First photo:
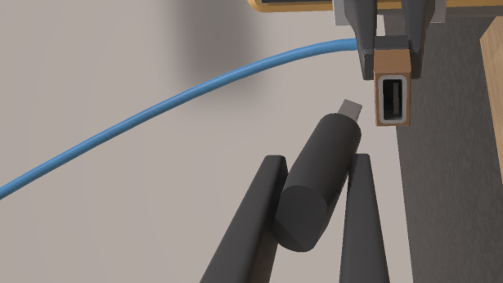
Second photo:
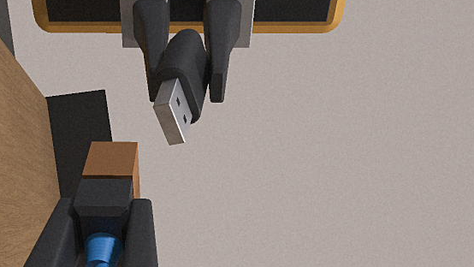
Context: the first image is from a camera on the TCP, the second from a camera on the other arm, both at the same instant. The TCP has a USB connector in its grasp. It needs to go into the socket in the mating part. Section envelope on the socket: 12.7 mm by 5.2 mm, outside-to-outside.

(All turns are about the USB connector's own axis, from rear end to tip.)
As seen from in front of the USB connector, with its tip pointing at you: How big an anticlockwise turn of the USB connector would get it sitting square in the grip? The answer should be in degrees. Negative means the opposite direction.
-20
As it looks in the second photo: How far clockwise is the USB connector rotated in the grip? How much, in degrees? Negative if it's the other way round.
-20
